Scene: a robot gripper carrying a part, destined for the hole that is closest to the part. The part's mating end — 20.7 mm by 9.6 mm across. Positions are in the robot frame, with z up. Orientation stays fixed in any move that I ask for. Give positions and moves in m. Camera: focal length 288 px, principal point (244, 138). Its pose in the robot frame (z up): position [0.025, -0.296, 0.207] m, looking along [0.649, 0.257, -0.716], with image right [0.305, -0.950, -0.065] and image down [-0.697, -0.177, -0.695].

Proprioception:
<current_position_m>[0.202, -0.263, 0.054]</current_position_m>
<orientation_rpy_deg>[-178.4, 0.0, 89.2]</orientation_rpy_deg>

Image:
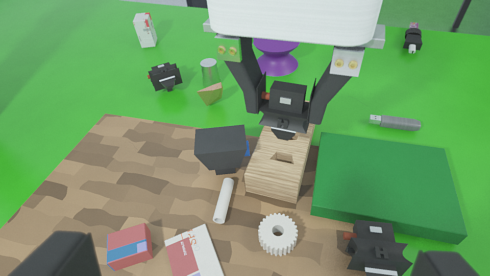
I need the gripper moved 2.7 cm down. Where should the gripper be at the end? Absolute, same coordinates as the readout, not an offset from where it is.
[0.202, -0.263, 0.027]
